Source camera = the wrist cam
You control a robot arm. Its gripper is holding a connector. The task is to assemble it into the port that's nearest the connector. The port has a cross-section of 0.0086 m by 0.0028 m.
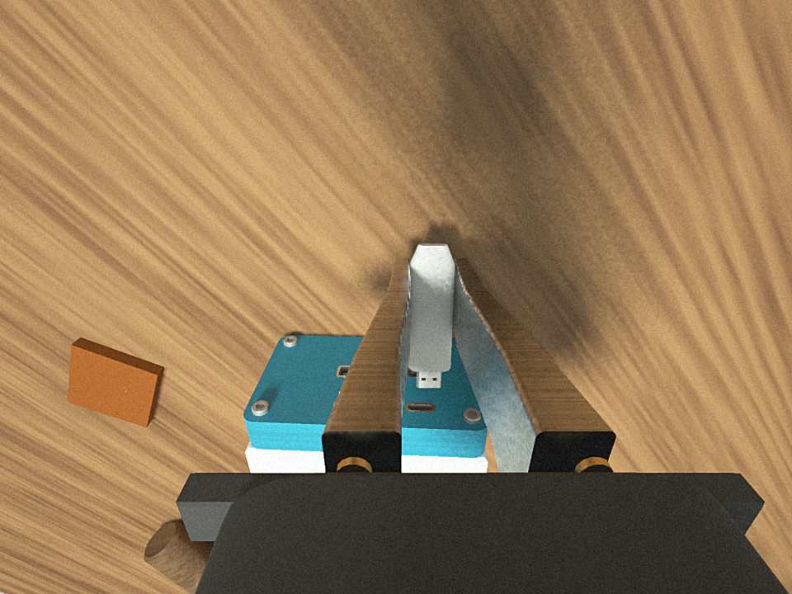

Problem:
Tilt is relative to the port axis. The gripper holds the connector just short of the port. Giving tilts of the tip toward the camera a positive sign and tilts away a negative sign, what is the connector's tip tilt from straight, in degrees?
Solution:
+15°
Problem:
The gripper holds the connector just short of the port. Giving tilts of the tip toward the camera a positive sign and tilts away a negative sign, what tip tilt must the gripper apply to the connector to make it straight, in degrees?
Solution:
-15°
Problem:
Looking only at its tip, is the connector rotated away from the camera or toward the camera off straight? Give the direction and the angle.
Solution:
Toward the camera, 15°
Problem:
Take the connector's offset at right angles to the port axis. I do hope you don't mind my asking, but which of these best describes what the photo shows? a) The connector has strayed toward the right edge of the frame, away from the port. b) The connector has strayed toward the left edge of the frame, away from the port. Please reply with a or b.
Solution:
a
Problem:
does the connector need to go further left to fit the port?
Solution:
yes
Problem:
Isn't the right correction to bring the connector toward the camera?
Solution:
Yes
